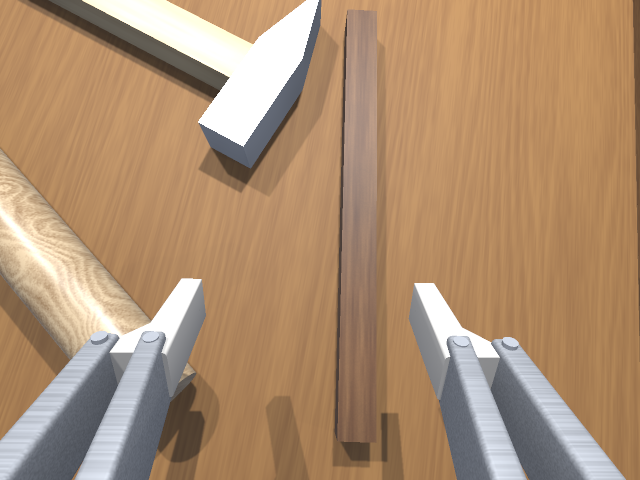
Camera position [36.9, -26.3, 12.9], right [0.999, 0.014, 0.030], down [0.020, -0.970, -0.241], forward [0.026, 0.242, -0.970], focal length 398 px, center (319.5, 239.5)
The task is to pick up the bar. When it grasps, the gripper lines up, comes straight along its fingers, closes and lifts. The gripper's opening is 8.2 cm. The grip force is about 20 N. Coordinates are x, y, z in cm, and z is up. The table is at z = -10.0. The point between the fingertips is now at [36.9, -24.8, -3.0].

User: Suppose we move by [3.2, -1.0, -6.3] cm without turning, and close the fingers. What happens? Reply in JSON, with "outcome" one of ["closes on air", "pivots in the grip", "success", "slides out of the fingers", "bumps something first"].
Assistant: {"outcome": "success"}

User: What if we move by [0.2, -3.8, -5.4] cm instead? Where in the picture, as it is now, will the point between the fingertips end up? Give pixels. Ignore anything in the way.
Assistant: [310, 386]

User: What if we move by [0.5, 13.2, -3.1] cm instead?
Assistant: [321, 64]
